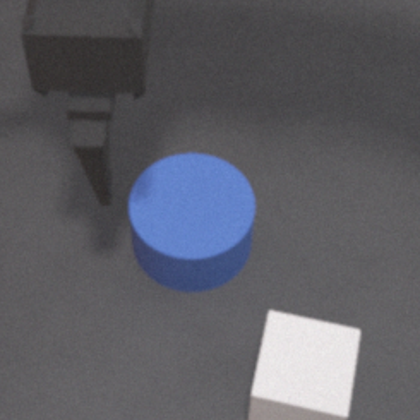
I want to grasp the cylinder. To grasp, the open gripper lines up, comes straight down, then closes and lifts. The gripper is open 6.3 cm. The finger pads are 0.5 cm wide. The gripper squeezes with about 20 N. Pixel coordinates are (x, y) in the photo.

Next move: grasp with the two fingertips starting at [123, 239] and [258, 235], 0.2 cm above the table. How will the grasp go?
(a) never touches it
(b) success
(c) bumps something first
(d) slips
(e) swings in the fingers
b
